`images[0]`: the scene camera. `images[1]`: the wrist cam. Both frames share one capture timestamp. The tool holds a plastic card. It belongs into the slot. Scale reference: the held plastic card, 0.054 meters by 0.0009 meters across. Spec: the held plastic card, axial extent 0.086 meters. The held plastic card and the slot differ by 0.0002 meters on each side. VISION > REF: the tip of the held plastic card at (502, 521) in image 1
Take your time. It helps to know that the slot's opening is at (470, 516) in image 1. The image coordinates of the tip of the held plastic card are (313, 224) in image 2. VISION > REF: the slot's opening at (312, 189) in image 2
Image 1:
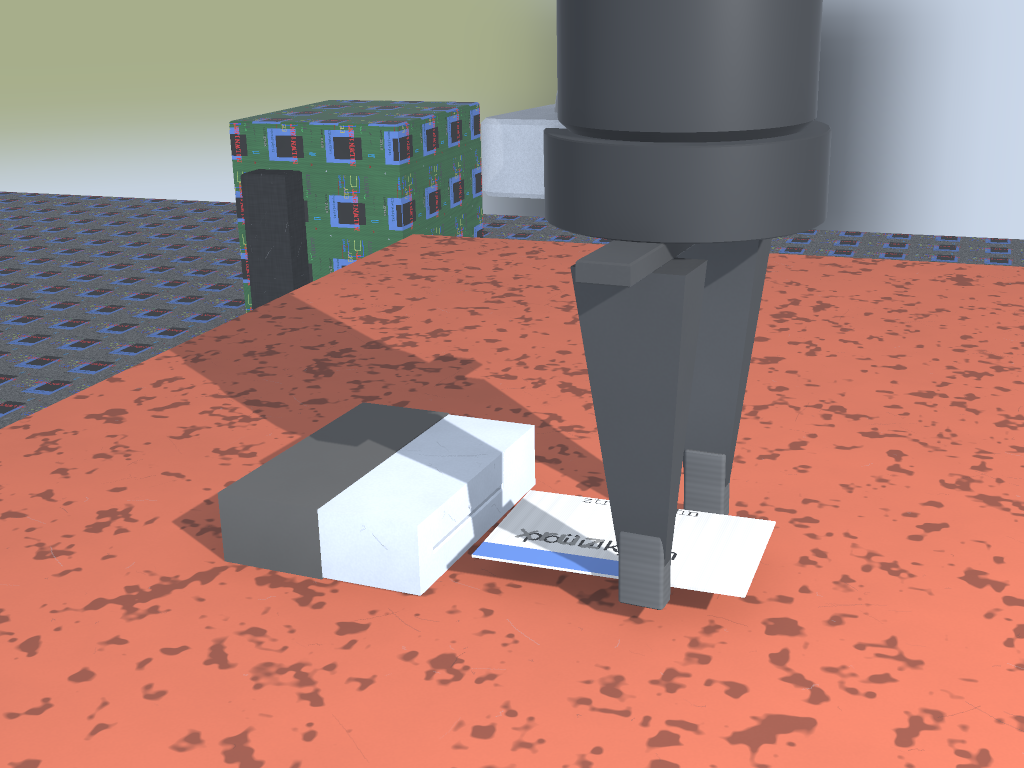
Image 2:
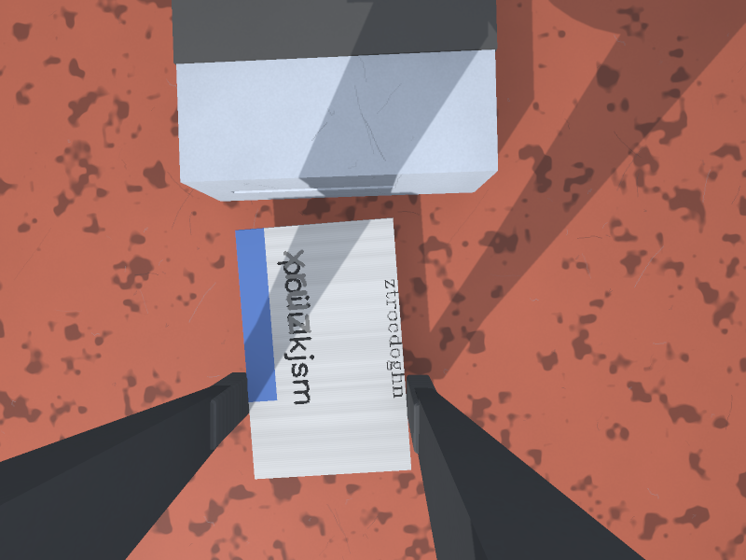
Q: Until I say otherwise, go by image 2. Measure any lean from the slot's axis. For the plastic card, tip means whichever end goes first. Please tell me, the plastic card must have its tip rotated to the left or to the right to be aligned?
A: To the right.
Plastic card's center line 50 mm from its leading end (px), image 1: (648, 541)
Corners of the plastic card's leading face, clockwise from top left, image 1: (528, 491), (528, 493), (473, 555), (473, 552)
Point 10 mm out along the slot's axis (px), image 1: (497, 520)
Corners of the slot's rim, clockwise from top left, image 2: (236, 191), (389, 186), (389, 187), (237, 192)
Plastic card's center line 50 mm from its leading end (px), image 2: (324, 369)
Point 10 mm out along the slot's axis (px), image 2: (313, 218)
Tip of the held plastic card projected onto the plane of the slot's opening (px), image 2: (312, 189)
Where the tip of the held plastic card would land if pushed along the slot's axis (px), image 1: (470, 516)
